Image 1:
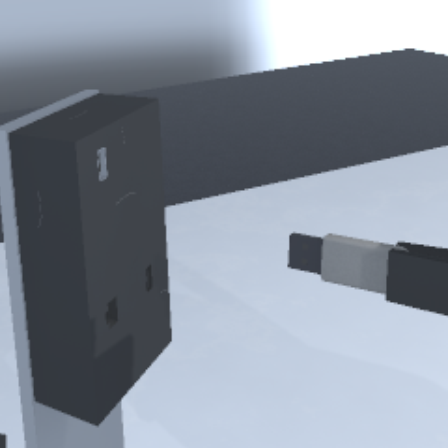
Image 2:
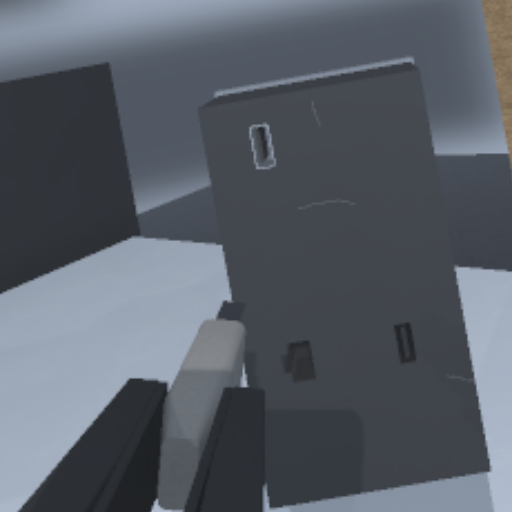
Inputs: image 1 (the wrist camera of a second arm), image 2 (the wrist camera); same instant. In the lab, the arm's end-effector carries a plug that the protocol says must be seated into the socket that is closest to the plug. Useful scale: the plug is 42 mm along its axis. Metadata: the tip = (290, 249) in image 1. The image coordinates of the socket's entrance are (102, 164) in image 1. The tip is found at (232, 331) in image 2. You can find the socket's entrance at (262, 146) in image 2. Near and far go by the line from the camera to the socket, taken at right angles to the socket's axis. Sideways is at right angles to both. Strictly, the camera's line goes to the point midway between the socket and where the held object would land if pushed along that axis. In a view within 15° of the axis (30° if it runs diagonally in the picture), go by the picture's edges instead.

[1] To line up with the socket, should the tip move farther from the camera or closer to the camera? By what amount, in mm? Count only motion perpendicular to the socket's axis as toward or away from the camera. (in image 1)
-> closer, 9.6 mm
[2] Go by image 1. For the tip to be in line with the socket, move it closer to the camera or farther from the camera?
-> closer
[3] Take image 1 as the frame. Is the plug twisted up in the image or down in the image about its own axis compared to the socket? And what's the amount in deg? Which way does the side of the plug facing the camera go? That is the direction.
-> up, 15°
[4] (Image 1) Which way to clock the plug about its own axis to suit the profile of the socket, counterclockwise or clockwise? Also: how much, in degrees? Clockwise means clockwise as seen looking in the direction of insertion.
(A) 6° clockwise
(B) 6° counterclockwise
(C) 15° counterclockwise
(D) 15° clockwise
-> C
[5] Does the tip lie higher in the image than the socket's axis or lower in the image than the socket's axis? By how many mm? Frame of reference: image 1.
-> lower, 19.6 mm
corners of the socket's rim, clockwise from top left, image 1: (97, 151), (104, 147), (106, 176), (99, 180)
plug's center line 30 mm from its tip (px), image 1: (379, 267)
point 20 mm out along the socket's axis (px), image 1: (144, 170)
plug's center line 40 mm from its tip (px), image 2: (182, 462)
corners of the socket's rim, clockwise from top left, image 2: (250, 127), (267, 124), (274, 165), (257, 168)
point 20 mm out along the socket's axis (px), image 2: (253, 160)
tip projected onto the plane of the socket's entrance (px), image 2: (275, 215)
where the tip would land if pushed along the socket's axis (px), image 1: (106, 213)
